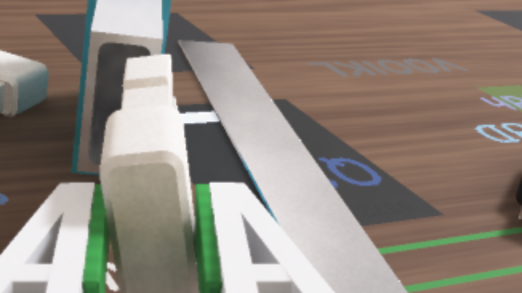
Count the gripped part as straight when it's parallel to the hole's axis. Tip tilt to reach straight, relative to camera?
2° away from the camera.
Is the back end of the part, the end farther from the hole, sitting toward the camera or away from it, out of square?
Away from it
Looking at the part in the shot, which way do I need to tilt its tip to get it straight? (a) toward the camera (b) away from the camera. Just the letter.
b
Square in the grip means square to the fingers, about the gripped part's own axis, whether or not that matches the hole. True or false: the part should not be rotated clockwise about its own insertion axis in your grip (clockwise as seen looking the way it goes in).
False
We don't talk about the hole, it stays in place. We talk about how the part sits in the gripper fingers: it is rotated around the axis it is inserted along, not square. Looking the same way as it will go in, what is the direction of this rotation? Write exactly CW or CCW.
CCW
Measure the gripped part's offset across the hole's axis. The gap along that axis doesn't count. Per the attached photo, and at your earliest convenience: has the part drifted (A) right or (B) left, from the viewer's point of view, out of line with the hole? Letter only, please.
A
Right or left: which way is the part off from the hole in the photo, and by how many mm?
Right, 6 mm
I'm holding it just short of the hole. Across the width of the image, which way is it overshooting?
To the right.
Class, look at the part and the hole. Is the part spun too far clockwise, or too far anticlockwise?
anticlockwise
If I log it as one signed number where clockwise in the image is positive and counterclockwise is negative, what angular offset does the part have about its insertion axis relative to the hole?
-14°
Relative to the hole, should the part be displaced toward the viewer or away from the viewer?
Away from the viewer
